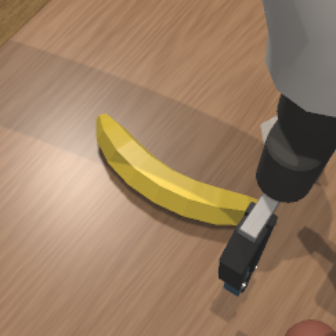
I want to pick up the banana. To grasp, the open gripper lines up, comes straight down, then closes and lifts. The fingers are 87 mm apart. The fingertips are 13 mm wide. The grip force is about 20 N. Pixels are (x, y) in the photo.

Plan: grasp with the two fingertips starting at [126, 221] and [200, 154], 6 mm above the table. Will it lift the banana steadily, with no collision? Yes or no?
Yes
